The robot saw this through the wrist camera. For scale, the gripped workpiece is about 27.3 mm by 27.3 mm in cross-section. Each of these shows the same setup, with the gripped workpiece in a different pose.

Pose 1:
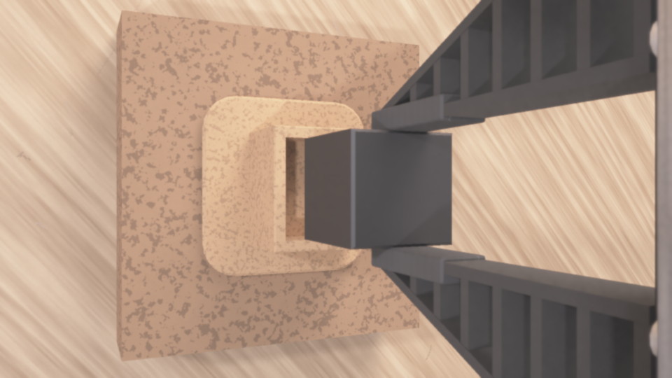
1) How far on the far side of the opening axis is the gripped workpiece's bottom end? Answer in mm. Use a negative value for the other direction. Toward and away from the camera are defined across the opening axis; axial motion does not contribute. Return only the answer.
0.0

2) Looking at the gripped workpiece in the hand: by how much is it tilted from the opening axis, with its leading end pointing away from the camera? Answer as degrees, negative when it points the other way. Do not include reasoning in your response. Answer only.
0

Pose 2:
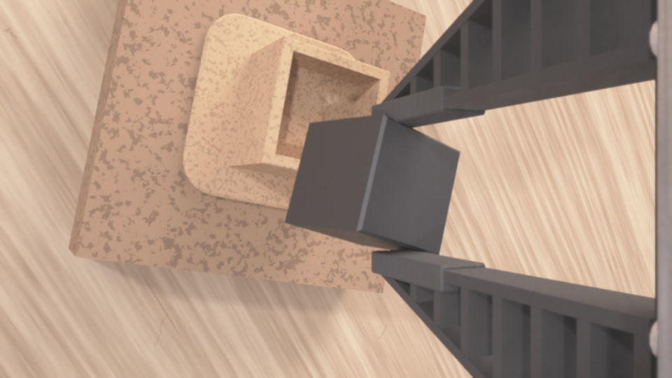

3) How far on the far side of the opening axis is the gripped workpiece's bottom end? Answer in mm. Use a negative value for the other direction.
-6.2

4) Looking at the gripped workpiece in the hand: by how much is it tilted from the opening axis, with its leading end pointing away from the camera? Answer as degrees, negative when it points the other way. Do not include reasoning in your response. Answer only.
-8

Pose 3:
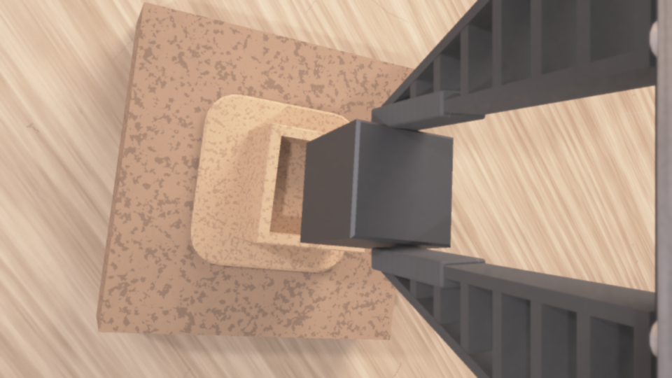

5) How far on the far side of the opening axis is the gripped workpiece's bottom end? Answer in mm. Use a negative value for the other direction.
-0.7

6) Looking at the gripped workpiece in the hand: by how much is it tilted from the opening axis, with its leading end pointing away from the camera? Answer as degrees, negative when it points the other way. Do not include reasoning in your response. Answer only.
-2

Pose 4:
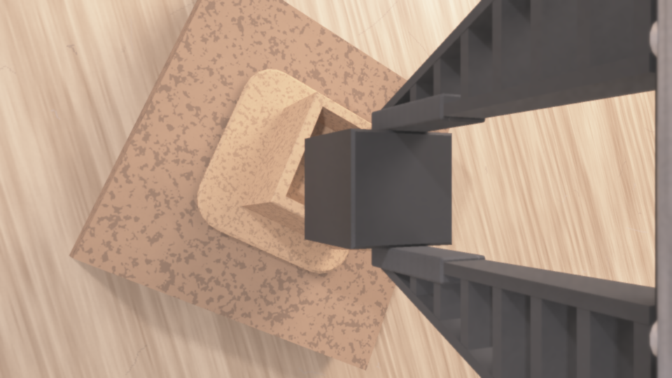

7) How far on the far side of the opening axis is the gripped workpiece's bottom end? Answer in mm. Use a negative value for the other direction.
-6.4

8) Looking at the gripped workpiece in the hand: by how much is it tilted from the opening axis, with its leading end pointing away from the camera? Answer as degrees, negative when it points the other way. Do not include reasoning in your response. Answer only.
4

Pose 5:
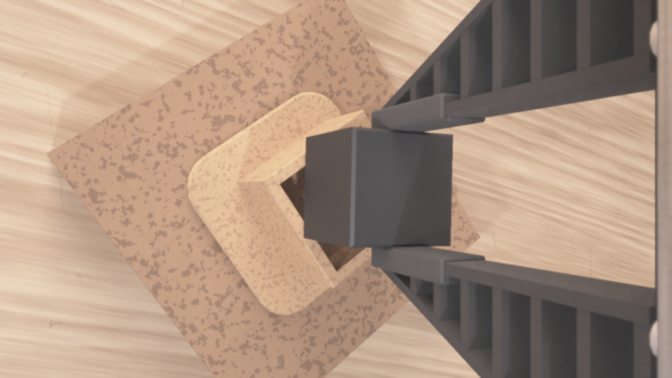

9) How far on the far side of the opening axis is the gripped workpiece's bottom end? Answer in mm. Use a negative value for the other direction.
-0.9

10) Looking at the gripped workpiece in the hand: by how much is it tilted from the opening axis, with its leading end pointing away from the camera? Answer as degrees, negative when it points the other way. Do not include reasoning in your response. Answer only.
1

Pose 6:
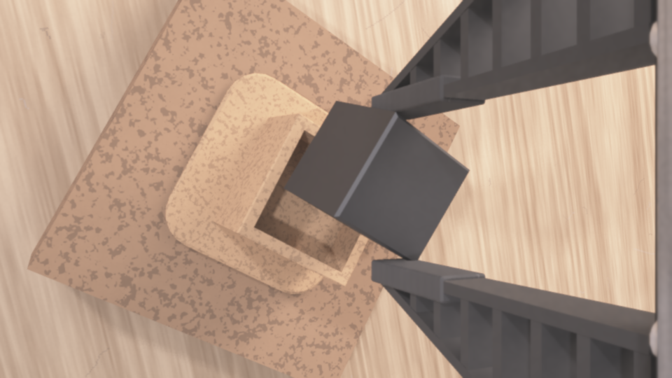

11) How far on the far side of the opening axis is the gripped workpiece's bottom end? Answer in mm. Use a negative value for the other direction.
3.8

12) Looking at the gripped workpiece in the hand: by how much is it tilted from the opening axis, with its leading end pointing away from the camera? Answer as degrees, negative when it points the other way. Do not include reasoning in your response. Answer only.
-4

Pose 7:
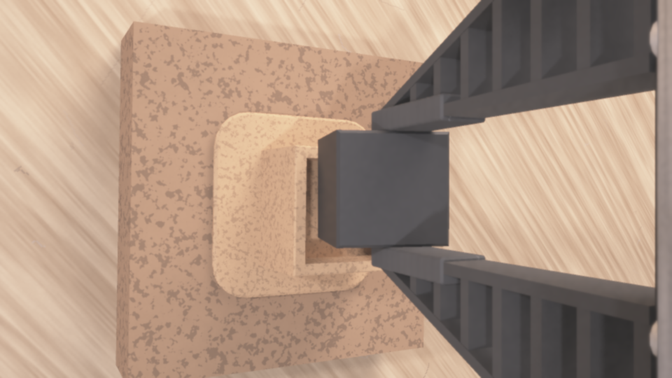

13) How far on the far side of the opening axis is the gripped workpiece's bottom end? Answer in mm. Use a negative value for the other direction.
0.5

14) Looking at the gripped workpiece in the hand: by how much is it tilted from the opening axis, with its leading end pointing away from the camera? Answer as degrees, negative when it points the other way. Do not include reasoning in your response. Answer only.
18

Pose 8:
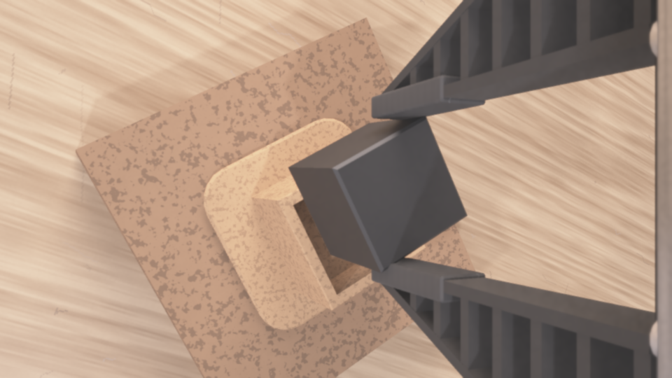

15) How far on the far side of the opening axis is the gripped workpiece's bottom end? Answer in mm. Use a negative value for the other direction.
-7.3

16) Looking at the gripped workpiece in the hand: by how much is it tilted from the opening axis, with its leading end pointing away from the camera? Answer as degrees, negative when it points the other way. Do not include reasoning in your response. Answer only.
0
